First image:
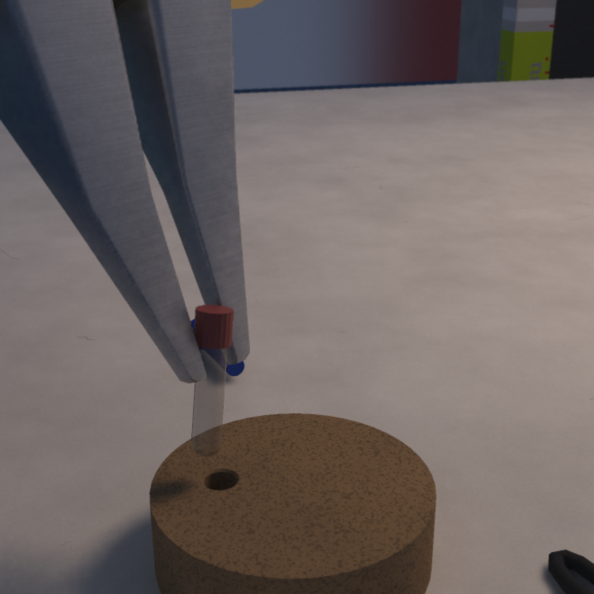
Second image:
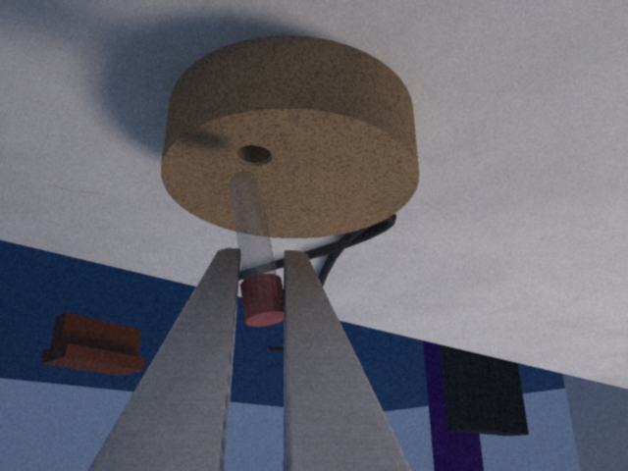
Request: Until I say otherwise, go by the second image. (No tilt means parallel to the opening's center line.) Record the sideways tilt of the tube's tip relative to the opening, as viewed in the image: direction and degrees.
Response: Left, 11°
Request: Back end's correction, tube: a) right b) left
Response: b
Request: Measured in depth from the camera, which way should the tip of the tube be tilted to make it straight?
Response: Toward the camera
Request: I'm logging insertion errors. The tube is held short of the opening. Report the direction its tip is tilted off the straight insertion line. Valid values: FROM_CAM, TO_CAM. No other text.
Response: FROM_CAM
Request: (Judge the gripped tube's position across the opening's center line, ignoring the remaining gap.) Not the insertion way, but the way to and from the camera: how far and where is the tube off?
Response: 3 mm too close to the camera
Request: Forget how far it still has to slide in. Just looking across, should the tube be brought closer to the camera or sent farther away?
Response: farther away
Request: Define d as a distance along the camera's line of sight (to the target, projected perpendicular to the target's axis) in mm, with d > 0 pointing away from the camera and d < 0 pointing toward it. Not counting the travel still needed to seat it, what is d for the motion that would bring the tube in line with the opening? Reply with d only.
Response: 3
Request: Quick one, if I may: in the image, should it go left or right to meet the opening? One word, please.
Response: right
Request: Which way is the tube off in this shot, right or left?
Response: It's off to the left.
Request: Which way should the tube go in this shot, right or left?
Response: It should go right.
